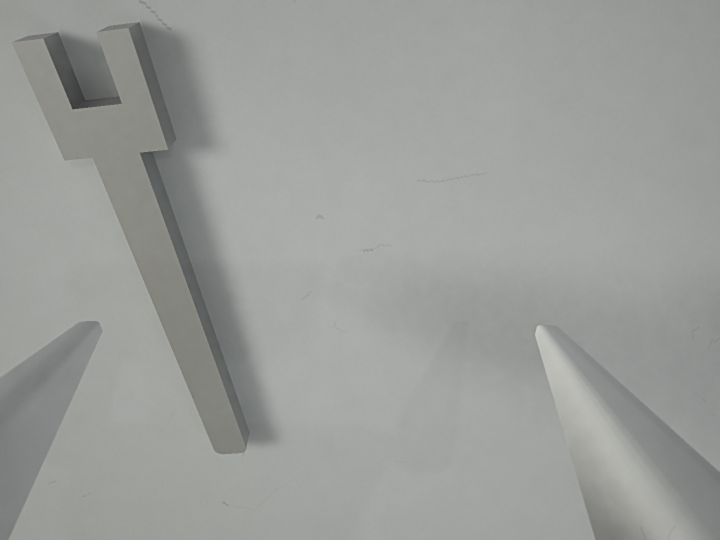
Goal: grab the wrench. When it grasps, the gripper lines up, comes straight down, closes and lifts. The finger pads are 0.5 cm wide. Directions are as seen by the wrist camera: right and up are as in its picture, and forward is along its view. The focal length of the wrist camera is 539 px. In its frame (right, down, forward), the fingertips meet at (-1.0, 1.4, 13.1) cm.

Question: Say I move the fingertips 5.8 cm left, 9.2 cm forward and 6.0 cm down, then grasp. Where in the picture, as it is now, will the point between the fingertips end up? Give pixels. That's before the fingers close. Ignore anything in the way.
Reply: (194, 449)

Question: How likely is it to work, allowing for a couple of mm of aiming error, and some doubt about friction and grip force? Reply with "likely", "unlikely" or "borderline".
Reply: unlikely

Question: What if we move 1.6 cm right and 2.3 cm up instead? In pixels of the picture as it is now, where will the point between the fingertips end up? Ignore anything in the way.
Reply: (383, 233)

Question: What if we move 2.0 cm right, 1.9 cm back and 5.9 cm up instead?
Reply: (407, 57)

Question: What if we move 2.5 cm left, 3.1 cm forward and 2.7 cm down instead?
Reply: (242, 406)
